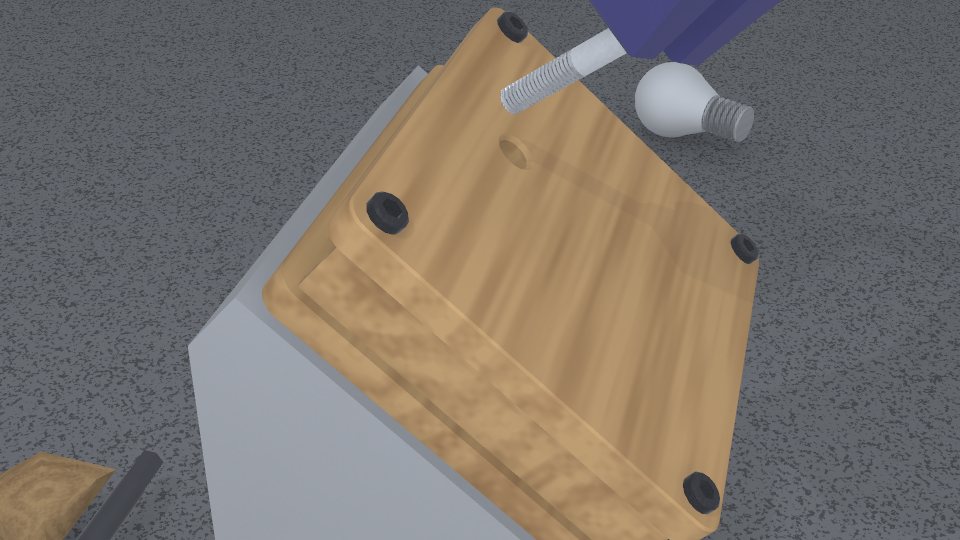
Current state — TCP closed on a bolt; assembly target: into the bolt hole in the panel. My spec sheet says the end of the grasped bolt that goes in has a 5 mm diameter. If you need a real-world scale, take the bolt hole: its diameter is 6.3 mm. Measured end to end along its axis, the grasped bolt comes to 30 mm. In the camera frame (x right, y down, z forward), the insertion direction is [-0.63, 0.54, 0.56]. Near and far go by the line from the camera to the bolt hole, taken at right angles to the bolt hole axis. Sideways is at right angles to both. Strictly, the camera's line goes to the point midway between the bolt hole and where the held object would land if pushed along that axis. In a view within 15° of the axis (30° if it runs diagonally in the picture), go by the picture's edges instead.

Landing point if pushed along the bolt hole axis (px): (480, 129)
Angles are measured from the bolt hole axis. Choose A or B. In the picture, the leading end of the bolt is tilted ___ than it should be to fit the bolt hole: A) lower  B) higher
B
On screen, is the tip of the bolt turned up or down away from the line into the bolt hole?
up
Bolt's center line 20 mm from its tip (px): (602, 49)
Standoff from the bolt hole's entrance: 0.008 m
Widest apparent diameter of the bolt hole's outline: 36 px
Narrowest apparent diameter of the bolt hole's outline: 17 px
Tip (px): (509, 101)
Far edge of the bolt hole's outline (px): (522, 145)
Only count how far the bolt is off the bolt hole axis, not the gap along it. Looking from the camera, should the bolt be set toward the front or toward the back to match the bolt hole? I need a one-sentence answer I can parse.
It should be set toward the back.
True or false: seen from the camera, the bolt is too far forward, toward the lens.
True
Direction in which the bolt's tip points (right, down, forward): [-0.72, 0.33, 0.61]
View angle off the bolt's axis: 57 deg
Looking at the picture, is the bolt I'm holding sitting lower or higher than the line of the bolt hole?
higher
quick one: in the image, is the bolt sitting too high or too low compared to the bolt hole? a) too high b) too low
a
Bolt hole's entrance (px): (516, 151)
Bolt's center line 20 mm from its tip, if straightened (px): (589, 24)
